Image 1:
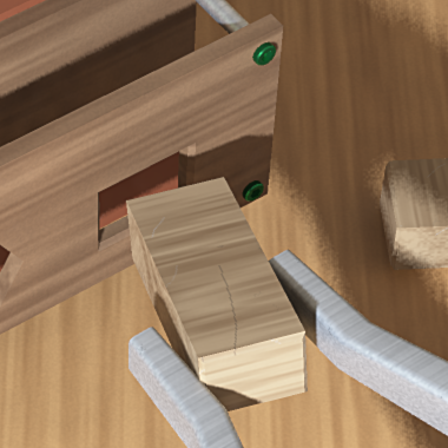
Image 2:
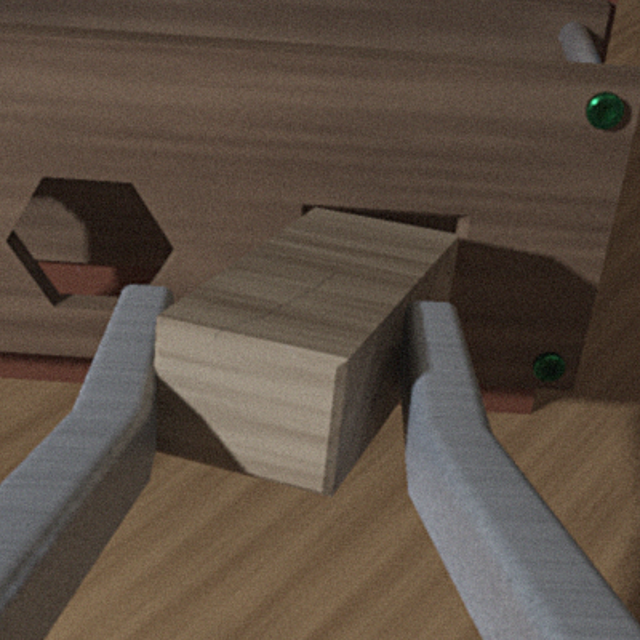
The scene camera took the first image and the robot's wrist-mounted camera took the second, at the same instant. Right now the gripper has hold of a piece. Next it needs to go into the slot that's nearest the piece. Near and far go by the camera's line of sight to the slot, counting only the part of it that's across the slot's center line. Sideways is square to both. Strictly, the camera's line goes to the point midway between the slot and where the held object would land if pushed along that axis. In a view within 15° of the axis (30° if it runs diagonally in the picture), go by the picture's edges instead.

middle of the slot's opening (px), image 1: (146, 197)
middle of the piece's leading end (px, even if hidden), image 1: (176, 215)
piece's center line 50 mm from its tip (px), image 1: (242, 352)
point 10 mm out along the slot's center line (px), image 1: (170, 224)
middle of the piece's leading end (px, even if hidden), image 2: (381, 272)
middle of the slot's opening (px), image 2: (380, 267)
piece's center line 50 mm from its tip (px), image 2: (267, 384)
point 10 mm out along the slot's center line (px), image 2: (380, 297)
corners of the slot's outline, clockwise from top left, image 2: (309, 211), (461, 221), (446, 320), (303, 310)
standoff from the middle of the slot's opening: 13.1 mm
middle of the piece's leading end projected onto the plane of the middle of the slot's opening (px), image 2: (380, 233)
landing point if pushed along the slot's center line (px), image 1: (144, 180)

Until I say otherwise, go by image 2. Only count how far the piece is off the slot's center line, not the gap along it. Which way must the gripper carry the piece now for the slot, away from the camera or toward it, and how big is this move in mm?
Away from the camera, 6.6 mm.

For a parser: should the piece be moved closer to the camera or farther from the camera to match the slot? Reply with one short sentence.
It should be moved farther from the camera.

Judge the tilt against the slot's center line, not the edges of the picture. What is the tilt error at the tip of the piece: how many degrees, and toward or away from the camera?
14° away from the camera
